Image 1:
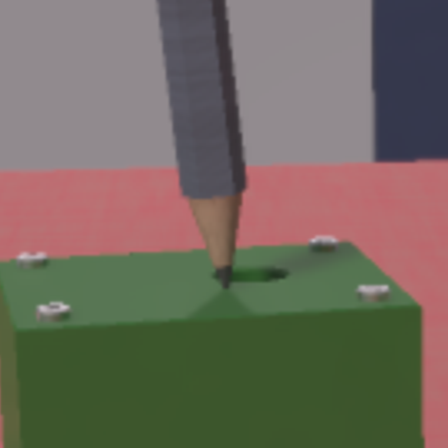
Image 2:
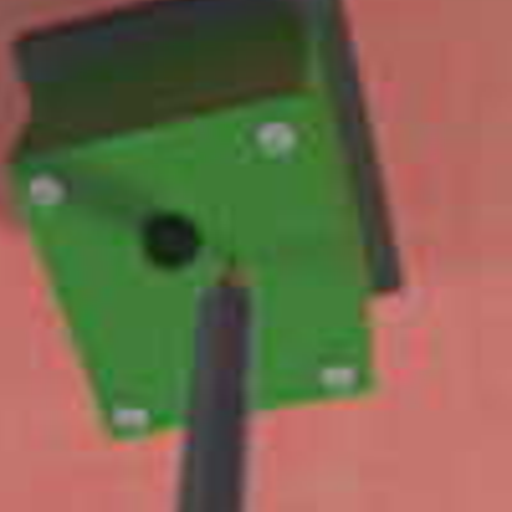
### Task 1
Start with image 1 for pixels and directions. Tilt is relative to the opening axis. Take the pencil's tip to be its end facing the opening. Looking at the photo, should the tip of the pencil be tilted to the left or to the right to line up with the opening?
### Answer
To the left.
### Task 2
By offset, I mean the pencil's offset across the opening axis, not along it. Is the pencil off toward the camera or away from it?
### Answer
toward
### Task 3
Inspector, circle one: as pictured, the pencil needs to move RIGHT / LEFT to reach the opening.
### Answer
Right
